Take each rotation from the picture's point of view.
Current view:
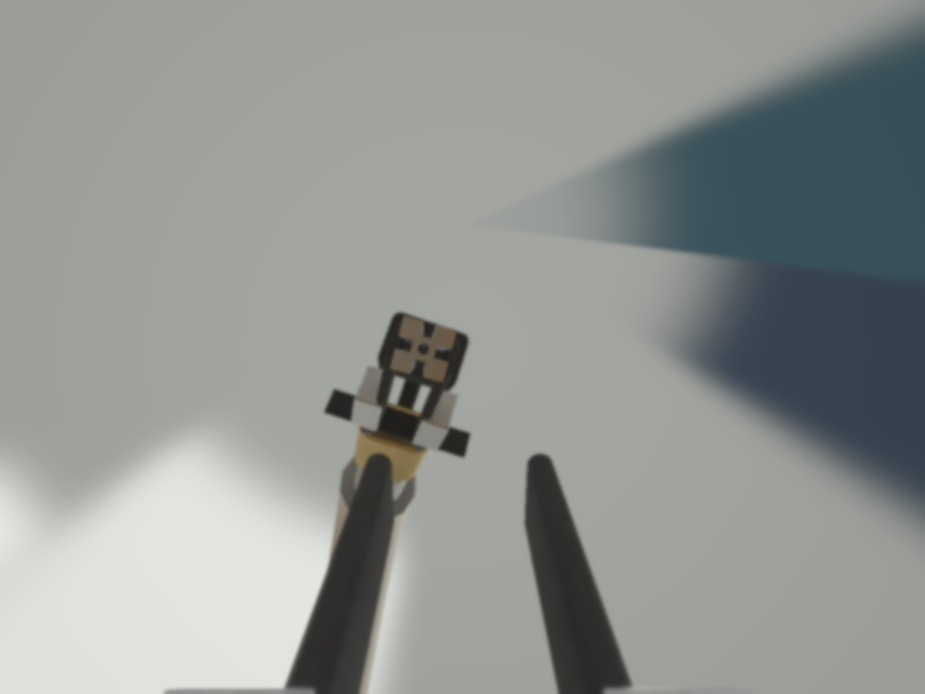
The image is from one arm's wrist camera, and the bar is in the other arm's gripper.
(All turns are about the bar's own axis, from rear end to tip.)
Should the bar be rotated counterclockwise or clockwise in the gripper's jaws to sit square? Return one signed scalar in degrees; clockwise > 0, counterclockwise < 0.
4
